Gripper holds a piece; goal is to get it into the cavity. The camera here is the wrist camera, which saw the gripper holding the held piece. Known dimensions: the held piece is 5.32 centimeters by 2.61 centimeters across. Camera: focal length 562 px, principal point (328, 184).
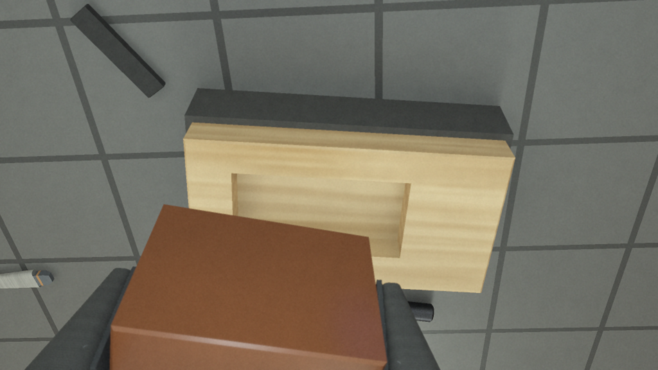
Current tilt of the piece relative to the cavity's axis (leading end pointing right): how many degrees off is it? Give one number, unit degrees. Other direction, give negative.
-2.1
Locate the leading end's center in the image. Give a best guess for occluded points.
(261, 259)
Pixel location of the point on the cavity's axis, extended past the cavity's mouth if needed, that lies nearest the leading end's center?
(315, 283)
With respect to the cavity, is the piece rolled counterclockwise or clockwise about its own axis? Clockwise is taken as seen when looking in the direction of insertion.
Clockwise
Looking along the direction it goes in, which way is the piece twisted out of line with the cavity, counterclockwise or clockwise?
It's twisted 8.6° clockwise out of line.
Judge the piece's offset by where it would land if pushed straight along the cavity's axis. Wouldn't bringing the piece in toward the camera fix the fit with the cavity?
No
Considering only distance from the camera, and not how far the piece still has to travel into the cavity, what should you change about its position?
Move it farther from the camera
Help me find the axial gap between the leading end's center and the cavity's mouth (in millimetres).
33.0
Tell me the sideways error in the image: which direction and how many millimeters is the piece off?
Left, 15.5 mm
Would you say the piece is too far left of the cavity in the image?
Yes
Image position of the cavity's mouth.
(319, 217)
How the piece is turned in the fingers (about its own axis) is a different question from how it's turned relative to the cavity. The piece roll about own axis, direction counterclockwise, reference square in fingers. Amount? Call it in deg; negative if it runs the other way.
-8.6
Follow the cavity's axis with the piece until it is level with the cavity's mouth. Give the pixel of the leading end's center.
(273, 195)
